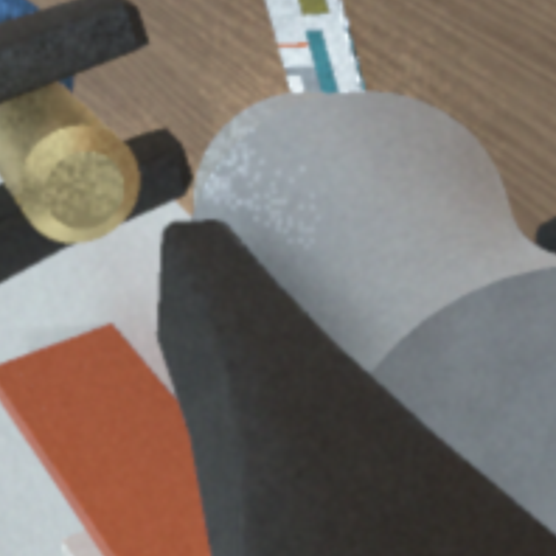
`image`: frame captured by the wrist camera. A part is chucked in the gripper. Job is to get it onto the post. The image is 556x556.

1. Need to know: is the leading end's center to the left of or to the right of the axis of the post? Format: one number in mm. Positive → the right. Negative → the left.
13.1
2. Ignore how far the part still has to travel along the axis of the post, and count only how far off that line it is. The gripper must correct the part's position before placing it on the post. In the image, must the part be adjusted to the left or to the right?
To the left
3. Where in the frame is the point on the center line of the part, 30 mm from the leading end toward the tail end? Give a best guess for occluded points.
(488, 404)
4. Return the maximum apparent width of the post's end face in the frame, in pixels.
81 px
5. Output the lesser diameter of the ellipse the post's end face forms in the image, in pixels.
76 px
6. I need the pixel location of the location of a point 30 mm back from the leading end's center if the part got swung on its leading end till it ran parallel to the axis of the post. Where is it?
(540, 371)
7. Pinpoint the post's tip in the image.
(84, 190)
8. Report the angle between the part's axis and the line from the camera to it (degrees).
25°
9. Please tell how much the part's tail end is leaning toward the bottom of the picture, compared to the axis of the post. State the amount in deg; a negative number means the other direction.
3
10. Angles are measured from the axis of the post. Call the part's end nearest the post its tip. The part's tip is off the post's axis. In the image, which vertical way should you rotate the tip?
Down
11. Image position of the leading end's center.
(295, 189)
